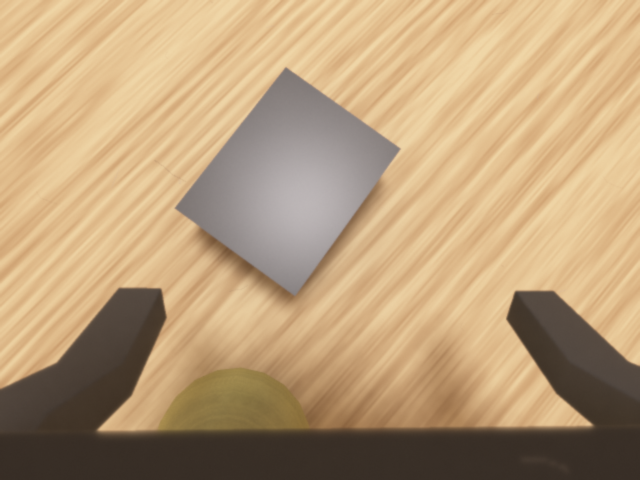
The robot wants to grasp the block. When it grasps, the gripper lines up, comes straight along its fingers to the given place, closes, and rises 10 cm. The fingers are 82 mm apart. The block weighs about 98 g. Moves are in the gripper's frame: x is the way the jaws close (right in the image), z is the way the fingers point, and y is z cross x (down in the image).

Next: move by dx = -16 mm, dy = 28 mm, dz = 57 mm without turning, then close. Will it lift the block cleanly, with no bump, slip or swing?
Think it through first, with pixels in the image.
Open fingertips: (176, 269) and (388, 271)
Their height above the table: 12 mm
Way in: clear.
The fingers overlap it by 22 mm from their tips.
They meet a corner or a slope.
That's too steep for friction to hold.
Answer: No.

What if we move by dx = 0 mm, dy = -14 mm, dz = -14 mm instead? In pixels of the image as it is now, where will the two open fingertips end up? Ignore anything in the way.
(131, 289) and (560, 292)

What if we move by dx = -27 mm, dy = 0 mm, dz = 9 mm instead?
(64, 280) and (391, 282)

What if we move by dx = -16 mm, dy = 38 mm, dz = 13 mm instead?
(141, 379) and (410, 378)

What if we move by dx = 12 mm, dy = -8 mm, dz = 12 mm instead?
(222, 247) and (542, 251)
